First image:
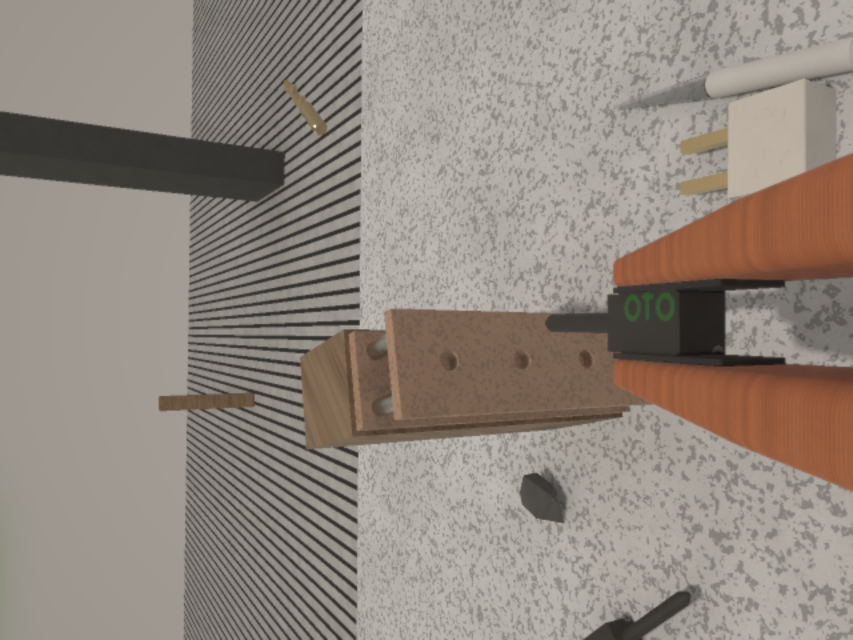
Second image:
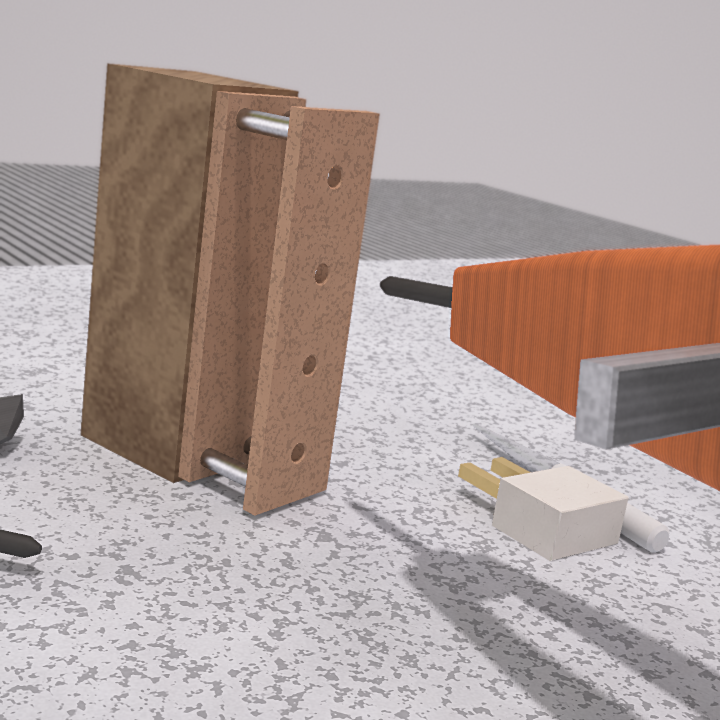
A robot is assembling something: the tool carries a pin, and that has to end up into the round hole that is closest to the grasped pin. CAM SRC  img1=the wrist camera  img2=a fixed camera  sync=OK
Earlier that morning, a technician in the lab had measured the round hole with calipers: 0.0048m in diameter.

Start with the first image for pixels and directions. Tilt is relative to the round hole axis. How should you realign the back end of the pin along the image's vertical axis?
Tilt it up
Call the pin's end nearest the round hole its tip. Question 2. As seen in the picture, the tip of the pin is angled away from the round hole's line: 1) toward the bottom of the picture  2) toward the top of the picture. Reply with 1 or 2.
2
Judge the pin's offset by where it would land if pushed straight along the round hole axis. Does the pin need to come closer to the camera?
Yes.
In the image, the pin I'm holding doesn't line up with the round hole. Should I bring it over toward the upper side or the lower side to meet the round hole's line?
lower
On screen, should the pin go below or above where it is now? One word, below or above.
below
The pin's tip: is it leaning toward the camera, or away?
away
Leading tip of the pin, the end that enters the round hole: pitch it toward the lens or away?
Toward the lens
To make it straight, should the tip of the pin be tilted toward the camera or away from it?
The tip should be tilted 12° toward the camera.
